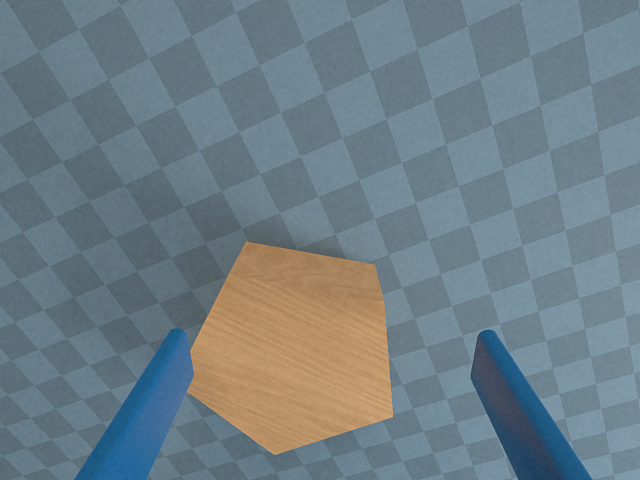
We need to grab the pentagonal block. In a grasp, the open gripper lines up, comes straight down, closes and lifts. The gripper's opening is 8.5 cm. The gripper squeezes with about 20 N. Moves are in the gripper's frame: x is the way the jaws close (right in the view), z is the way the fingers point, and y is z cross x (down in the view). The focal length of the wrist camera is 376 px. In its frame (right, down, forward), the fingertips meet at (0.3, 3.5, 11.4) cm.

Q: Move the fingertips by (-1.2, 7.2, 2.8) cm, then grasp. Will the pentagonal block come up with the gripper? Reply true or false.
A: false

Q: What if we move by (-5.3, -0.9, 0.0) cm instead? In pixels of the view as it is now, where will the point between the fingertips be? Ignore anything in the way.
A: (151, 330)

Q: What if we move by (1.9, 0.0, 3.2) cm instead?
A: (380, 298)

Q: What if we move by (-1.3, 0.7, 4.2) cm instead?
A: (298, 301)

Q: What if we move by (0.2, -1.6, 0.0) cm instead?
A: (339, 308)

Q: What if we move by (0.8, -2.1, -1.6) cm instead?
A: (364, 327)

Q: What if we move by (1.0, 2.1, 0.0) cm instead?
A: (363, 406)
